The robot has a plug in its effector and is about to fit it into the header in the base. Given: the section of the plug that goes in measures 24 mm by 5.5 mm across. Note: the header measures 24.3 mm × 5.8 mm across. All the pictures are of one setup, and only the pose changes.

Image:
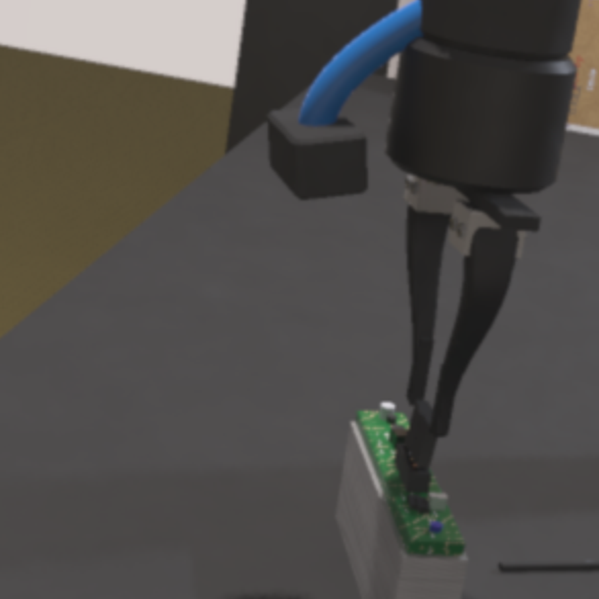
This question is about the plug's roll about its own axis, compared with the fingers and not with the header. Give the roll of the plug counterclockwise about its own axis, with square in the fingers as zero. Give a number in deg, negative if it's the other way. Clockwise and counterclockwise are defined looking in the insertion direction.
-6
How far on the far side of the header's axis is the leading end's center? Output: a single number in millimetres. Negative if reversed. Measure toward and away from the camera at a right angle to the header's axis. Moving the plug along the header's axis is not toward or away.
-2.7
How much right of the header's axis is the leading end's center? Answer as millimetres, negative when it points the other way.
0.7
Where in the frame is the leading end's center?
(416, 455)
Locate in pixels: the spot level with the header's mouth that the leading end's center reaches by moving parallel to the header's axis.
(415, 461)

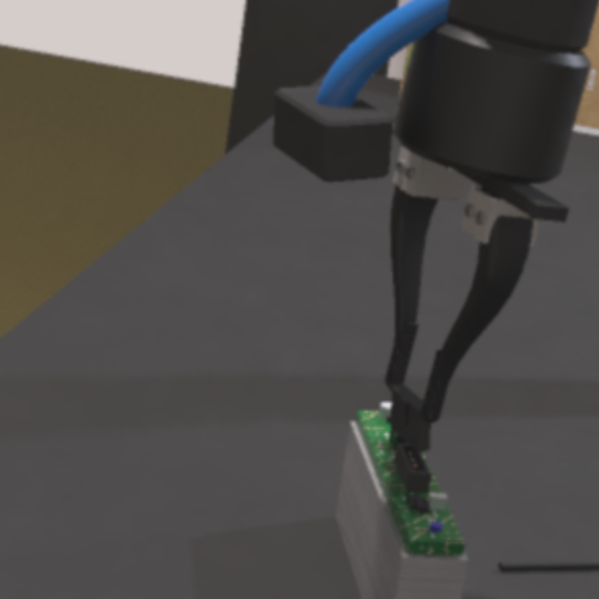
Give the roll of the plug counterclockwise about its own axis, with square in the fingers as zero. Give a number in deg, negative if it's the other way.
0
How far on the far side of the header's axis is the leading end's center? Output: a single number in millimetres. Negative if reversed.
-0.6
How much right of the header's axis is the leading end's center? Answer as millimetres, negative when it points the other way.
-2.9
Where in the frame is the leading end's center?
(410, 439)
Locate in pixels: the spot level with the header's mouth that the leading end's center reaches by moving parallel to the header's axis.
(407, 457)

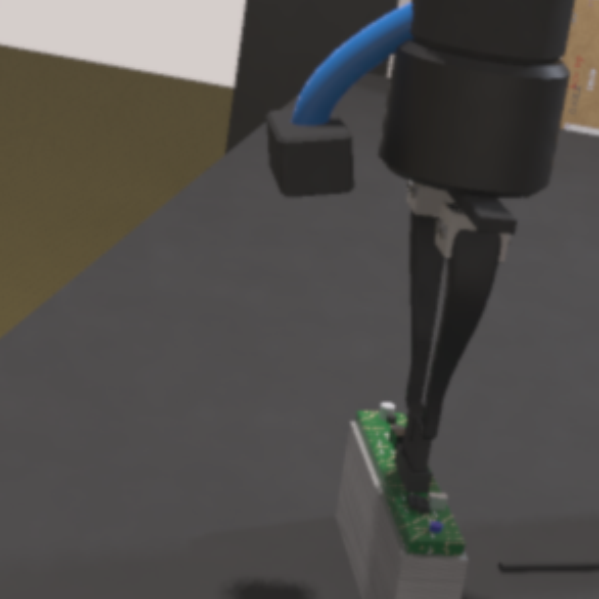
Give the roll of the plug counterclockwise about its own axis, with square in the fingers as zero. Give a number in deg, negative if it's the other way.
0
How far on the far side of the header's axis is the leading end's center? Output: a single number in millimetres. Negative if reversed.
0.0
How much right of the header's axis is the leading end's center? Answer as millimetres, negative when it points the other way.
0.0
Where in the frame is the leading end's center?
(414, 457)
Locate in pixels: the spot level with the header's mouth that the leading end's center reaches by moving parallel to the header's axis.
(414, 458)

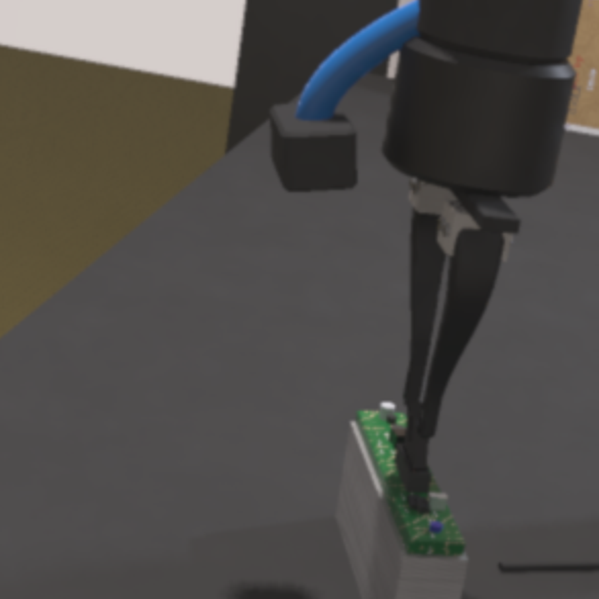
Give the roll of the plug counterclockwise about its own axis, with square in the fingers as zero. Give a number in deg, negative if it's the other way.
-3
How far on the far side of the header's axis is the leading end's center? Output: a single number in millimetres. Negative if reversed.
-2.2
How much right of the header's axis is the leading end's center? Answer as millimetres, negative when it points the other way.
0.3
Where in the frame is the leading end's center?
(415, 456)
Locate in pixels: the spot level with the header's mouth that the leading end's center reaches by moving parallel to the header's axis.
(414, 460)

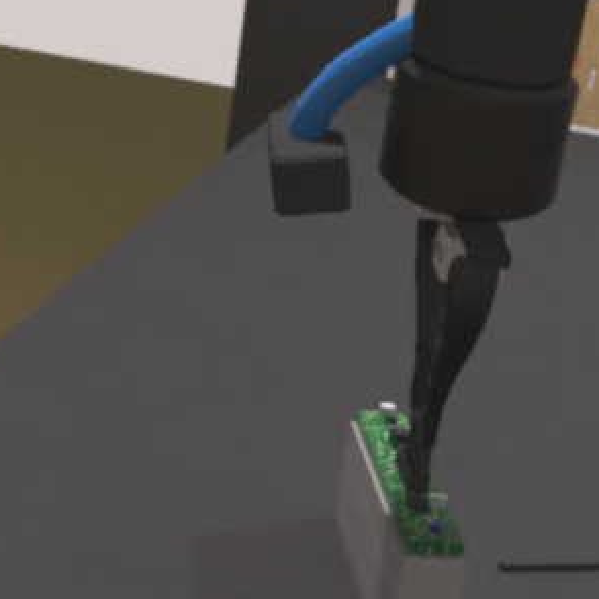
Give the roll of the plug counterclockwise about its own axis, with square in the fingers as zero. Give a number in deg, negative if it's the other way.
0
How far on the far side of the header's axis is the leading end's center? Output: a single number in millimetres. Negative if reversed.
-6.4
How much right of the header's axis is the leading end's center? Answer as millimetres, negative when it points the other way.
1.8
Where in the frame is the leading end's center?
(418, 461)
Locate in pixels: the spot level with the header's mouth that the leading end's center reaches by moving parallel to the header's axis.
(417, 465)

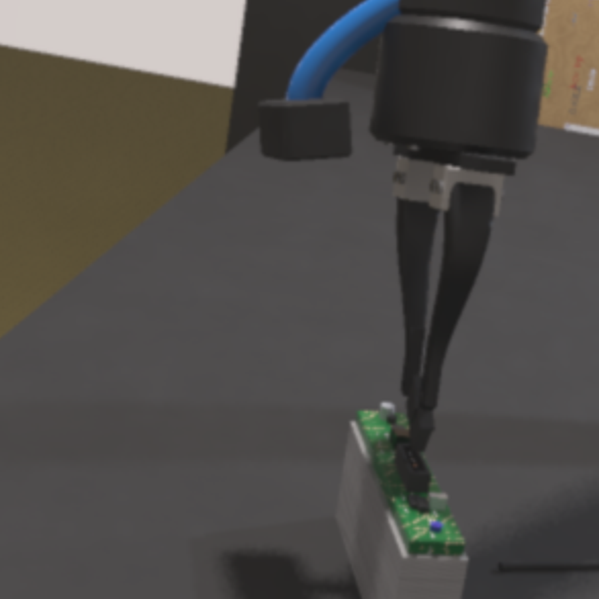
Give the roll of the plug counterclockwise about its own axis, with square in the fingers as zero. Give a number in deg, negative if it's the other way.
-7
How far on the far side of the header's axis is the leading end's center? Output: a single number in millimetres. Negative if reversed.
9.0
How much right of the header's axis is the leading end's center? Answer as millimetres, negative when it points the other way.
-1.9
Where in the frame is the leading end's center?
(414, 427)
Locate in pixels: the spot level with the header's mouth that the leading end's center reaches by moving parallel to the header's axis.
(411, 448)

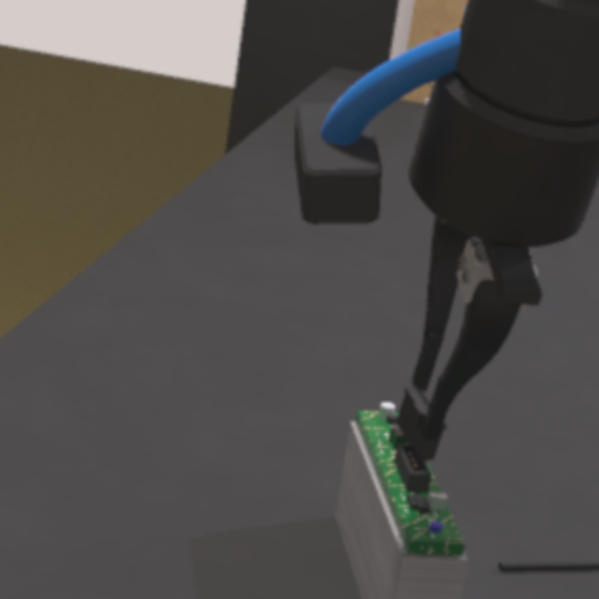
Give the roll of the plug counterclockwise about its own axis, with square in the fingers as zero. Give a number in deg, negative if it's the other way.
21
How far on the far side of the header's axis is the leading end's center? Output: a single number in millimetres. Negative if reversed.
4.9
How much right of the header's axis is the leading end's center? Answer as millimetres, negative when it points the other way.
-1.1
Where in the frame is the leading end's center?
(414, 441)
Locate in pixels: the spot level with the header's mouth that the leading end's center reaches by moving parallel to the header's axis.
(412, 452)

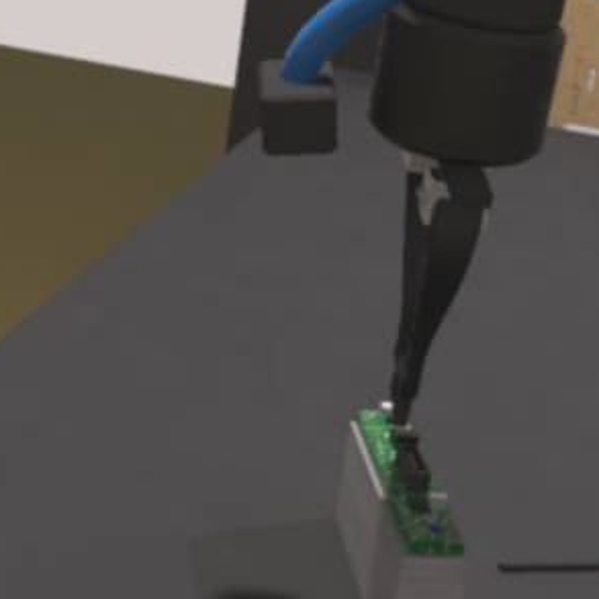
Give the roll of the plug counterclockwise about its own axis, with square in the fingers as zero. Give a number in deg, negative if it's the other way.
0
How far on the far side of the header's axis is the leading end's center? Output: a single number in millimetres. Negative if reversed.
6.4
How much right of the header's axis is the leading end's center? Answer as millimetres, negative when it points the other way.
-10.2
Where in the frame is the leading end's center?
(397, 407)
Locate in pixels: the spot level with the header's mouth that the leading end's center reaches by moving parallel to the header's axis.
(390, 447)
